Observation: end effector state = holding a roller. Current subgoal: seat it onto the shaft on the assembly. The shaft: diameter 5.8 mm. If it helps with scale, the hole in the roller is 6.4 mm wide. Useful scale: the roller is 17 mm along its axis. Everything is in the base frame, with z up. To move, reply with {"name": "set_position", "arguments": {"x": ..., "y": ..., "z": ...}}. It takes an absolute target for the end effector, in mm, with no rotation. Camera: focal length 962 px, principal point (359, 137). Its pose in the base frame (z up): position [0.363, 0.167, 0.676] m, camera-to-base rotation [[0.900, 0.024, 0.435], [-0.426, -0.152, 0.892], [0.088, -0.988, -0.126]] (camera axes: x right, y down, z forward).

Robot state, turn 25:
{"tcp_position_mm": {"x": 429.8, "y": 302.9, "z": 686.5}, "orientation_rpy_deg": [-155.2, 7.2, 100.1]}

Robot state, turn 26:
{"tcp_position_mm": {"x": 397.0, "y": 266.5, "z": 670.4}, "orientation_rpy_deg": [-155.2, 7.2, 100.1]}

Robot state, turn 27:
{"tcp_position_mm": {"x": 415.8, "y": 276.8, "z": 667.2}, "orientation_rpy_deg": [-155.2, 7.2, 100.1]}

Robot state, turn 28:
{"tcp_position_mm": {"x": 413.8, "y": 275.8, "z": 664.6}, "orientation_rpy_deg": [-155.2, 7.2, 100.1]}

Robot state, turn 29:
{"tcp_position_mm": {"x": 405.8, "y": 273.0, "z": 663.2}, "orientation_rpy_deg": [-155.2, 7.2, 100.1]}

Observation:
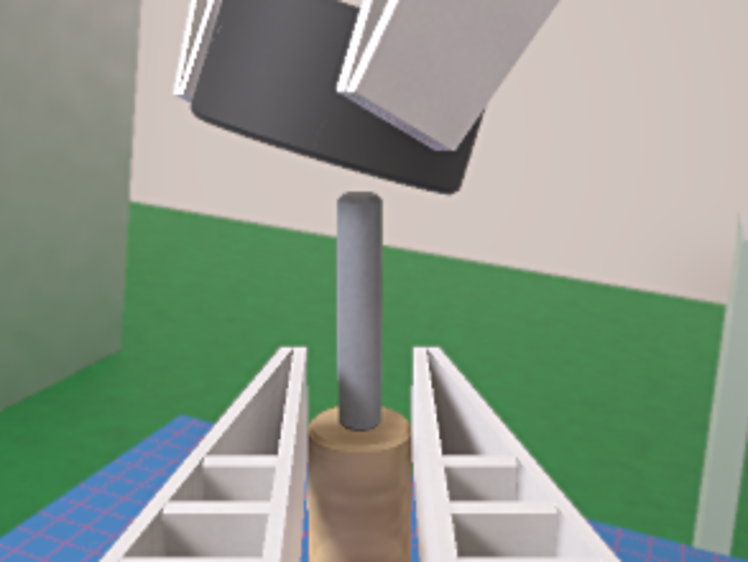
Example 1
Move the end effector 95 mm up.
{"name": "set_position", "arguments": {"x": 405.8, "y": 273.0, "z": 758.2}}
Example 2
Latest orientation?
[-155.2, 7.2, 100.1]
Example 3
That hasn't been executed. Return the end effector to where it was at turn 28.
{"name": "set_position", "arguments": {"x": 413.8, "y": 275.8, "z": 664.6}}
